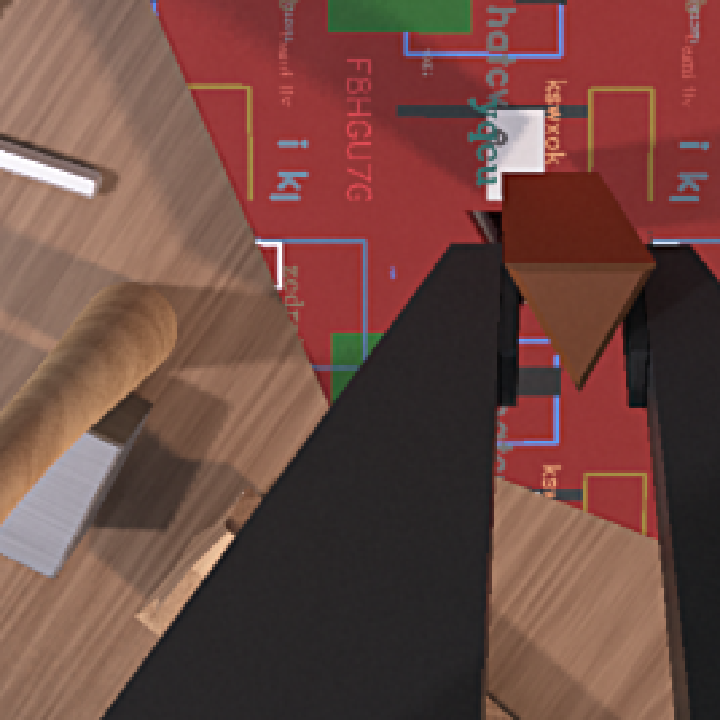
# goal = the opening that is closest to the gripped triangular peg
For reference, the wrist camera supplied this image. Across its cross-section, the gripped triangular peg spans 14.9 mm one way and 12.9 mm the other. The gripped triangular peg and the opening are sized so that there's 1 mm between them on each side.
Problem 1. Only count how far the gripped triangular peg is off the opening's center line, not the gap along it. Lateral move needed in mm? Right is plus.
-3.9 mm
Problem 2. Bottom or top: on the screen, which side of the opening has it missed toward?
top
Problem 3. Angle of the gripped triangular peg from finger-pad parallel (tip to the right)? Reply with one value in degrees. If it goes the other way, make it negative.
-1.9
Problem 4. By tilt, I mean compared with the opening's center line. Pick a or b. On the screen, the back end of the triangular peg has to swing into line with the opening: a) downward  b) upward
a
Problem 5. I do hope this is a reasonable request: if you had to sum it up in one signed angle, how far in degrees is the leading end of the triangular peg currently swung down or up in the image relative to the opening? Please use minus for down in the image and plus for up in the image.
-3.6°
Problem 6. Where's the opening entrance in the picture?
[522, 243]
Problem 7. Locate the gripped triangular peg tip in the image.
[549, 198]
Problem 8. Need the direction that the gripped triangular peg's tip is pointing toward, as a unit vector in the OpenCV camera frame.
[-0.04, -0.05, 1.00]
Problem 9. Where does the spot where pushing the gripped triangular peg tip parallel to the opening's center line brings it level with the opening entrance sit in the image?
[546, 183]
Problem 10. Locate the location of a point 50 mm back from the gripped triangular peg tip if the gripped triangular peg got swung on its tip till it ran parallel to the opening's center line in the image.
[562, 288]
